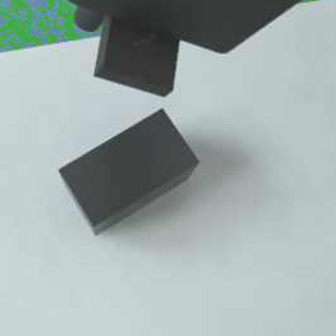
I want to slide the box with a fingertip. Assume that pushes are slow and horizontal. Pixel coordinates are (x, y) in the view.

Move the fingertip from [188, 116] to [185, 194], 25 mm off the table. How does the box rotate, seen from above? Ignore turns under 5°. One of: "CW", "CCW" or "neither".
CW
